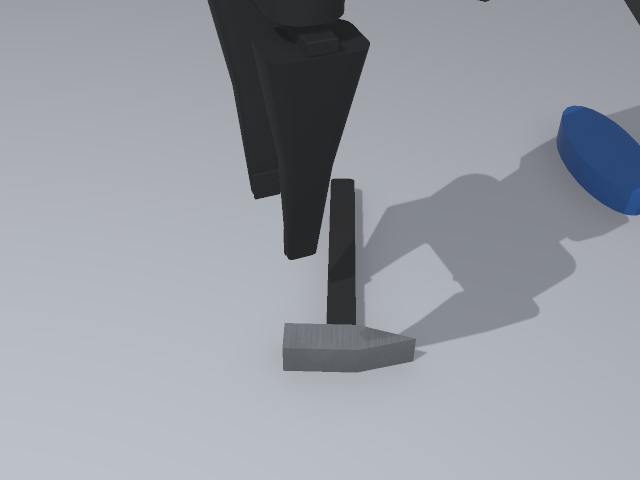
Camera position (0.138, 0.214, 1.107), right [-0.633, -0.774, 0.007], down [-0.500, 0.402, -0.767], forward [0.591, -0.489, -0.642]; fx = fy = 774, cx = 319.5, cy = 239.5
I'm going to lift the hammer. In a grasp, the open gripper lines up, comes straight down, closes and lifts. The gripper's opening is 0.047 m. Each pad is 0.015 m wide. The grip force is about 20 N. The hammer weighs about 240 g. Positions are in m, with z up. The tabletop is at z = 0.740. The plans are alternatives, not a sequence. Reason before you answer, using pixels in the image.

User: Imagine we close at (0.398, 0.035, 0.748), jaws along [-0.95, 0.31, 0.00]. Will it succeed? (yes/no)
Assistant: Open fingertips: (262, 333) and (287, 388)
Their height above the table: 0.008 m
Way in: clear.
The fingers overlap it by 0.013 m from their tips.
They meet a corner or a slope.
That's too steep for friction to hold.
Answer: no

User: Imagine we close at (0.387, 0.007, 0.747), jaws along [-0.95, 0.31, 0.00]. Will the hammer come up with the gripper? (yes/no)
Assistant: Open fingertips: (308, 323) and (335, 376)
Their height above the table: 0.007 m
Way in: clear.
The fingers overlap it by 0.014 m from their tips.
Width at the pads: 0.027 m
Once gripped, the pads press on it about 15° from head-on.
Weight: about 240 g
Center of mass: (337, 335), 0.012 m horizontally from the middle of where it's gripped
The pads can hold that.
Answer: yes

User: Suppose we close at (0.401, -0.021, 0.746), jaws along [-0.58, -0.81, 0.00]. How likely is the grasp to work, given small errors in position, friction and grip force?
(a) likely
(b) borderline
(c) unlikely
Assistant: Open fingertips: (304, 318) and (376, 315)
Their height above the table: 0.006 m
Way in: clear.
The fingers overlap it by 0.009 m from their tips.
Width at the pads: 0.019 m
Once gripped, the pads press on it head-on.
Weight: about 240 g
Center of mass: (337, 335), 0.020 m horizontally from the middle of where it's gripped
The pads can hold that.
Answer: a
